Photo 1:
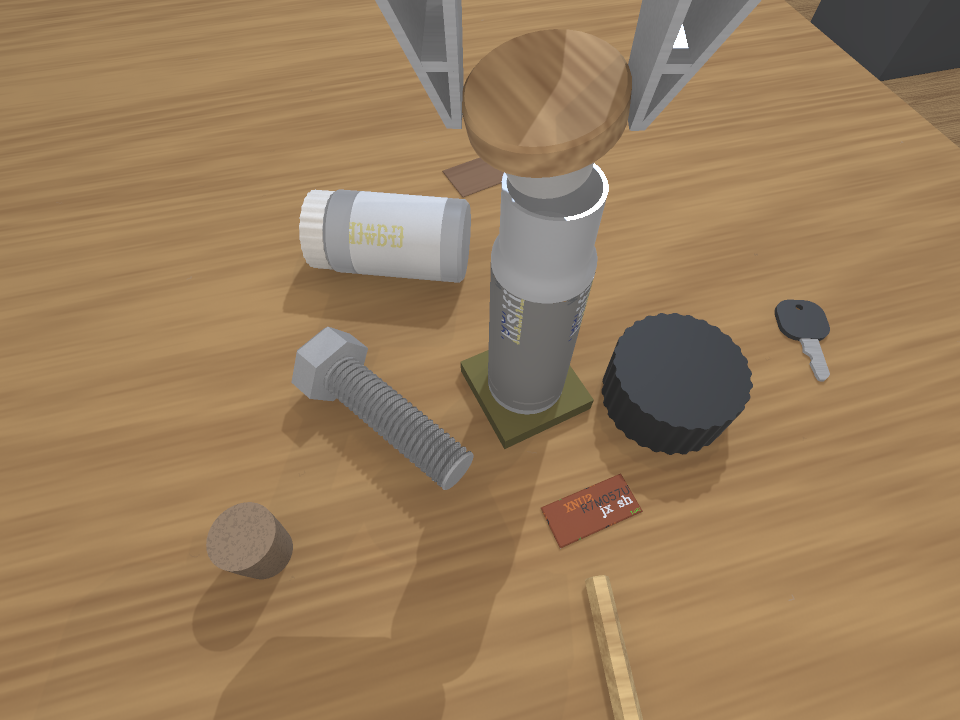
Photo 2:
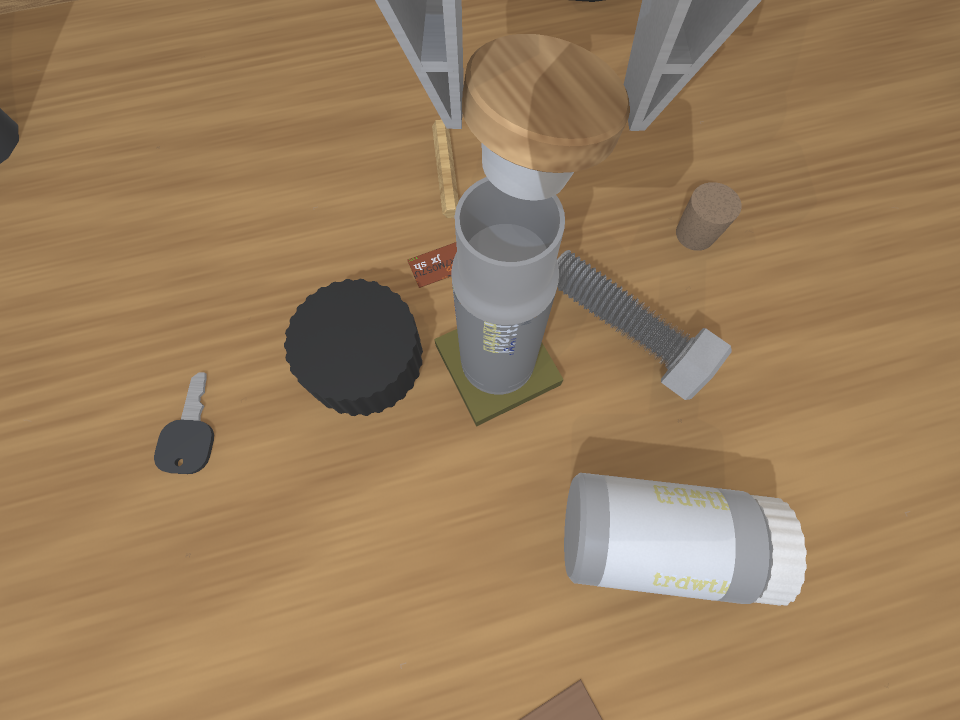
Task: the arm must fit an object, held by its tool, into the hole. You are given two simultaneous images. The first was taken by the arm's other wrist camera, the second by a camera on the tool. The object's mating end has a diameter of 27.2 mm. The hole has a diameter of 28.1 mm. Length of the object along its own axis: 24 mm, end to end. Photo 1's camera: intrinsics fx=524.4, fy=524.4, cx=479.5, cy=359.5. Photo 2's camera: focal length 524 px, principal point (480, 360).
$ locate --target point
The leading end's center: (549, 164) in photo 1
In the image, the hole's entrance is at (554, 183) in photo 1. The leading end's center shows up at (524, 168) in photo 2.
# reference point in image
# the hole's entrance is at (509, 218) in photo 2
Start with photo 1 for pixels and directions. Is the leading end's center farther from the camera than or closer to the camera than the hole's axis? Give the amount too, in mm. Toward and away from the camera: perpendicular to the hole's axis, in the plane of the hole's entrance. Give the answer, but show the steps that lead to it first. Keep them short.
Photo 1: leading end at (549, 164), hole at (554, 183)
Photo 2: leading end at (524, 168), hole at (509, 218)
Let g be the gap along the axis, d the offset away from photo 1's camera, and s the offset to the right in photo 1
s ≈ -2.3 mm
In photo 1 it looks 4.6 mm out along the axis: 0.78 g + 0.63 d + 0.01 s = 4.6
In photo 2 it looks 12.9 mm out along the axis: 0.58 g - 0.82 d + 0.06 s = 12.9
Solving: g = 11.9 mm, d = -7.5 mm
=> 7.5 mm closer

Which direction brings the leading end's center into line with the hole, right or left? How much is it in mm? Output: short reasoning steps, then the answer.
Leading end at (549, 164), hole at (554, 183)
Gap along the axis ≈ 12.0 mm
Pushed straight in, it lands at (544, 200)
Its miss has a component of 8.1 px left
Scale that way ≈ 3.51 px/mm
Offset = 8.1 / 3.51 = 2.3 mm
=> 2.3 mm right

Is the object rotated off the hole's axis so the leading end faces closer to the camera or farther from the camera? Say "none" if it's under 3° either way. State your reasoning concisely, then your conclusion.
If it were straight, the object would be seen about 53° from end-on
It's seen about 44° from end-on
Its tail end leans 53 - 44 = 9° closer to the camera, so its leading end points farther from the camera
=> farther

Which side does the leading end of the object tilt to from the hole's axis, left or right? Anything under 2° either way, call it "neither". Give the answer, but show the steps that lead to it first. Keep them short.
Leading end at (549, 164)
20 mm back along its center line: (544, 100)
If it were straight, that would be at (558, 90)
The difference has a component of 12.3 px left
At about 4.36 px/mm, that's 12.3 / 4.36 = 2.8 mm
Its tail end leans asin(2.8 / 20) = 8° that way, so its leading end points right
=> right

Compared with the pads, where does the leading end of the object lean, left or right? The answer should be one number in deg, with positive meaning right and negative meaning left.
9
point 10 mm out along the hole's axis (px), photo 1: (559, 153)
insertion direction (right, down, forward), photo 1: [0.00, 0.53, 0.85]
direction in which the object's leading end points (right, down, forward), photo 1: [0.17, 0.39, 0.90]
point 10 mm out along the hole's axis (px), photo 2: (511, 195)
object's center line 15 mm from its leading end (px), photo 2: (539, 118)
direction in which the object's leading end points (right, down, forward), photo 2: [-0.16, 0.47, 0.87]
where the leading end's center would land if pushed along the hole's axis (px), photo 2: (521, 197)

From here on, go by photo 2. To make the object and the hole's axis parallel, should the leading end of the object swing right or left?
right

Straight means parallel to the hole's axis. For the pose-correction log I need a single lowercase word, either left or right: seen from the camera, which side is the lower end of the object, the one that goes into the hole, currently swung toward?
left
